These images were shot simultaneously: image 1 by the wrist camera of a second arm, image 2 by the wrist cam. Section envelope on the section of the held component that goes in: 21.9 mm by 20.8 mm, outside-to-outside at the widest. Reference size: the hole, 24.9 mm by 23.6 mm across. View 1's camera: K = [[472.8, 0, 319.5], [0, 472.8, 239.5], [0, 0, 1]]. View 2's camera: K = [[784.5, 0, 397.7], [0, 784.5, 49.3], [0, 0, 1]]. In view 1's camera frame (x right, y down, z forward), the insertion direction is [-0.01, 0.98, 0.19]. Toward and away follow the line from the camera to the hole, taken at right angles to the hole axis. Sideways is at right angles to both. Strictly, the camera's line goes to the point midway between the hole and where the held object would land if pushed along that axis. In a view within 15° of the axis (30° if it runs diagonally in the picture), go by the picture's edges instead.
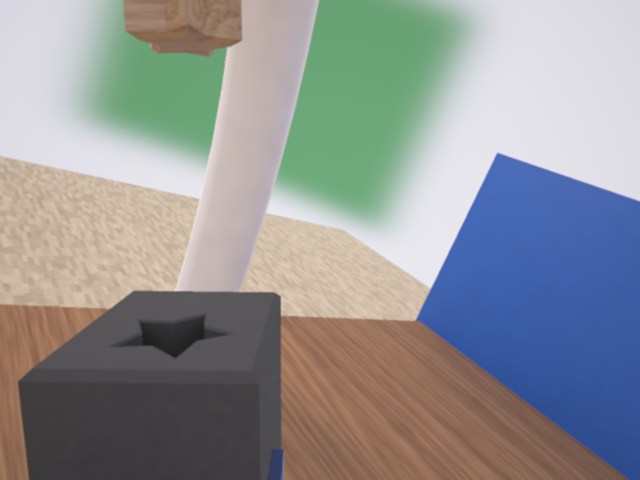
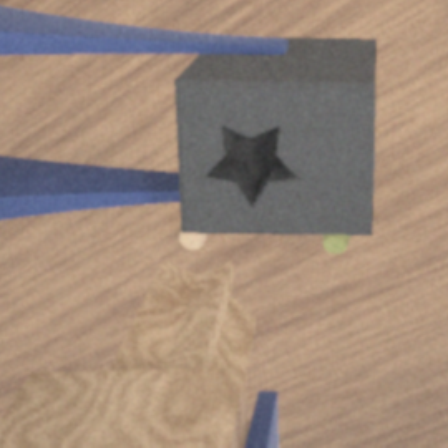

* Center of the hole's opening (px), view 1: (173, 332)
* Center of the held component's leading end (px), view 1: (185, 46)
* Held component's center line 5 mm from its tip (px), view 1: (184, 20)
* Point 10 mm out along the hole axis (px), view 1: (171, 289)
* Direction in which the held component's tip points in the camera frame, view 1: [0.00, 0.99, 0.15]
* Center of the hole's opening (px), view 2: (250, 163)
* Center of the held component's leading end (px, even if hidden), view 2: (201, 301)
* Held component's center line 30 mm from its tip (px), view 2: (166, 399)
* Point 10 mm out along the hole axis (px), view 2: (244, 178)
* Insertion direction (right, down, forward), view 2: [-0.02, -0.23, 0.97]
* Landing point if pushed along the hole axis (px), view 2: (251, 180)
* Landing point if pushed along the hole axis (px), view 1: (195, 332)
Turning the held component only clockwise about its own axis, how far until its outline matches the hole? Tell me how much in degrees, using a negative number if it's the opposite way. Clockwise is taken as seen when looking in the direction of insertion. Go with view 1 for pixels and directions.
0
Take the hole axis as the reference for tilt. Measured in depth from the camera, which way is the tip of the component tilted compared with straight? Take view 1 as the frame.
Toward the camera
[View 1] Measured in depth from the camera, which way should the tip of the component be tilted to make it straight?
Away from the camera
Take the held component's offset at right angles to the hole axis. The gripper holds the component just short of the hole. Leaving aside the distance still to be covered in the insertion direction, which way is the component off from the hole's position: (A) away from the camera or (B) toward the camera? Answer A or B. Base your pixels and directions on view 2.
A
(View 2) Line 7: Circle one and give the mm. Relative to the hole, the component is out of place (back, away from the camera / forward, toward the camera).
Back, away from the camera, 4.4 mm
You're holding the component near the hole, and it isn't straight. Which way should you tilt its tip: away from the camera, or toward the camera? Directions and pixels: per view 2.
toward
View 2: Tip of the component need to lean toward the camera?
Yes
